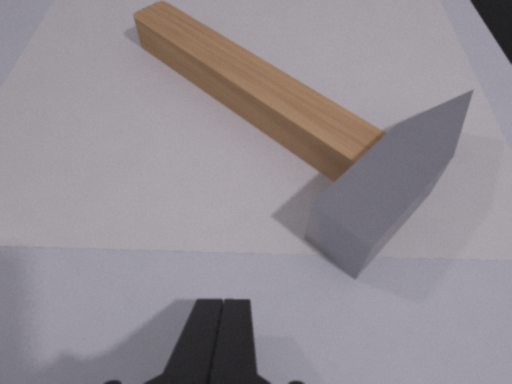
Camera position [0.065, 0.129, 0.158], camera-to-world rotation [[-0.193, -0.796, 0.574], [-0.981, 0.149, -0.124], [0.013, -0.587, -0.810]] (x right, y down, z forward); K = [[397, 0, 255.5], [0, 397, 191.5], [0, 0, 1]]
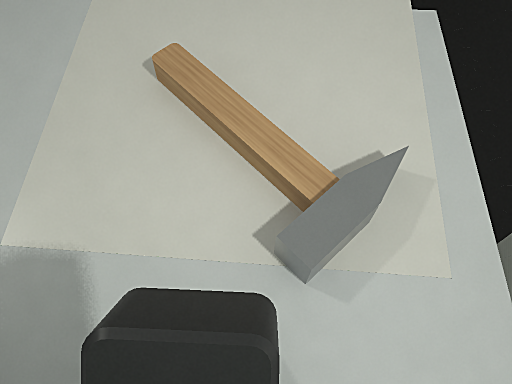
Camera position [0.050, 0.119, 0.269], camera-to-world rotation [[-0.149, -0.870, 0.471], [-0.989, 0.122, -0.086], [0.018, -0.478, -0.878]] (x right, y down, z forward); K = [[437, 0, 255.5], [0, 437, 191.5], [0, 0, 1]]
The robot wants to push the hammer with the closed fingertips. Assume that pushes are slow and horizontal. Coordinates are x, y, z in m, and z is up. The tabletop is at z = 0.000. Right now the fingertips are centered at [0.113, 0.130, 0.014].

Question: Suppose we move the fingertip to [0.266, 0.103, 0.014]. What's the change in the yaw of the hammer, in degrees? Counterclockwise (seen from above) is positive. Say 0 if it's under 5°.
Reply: -15

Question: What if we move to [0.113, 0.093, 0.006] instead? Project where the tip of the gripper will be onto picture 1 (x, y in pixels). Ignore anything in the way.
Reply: [316, 309]
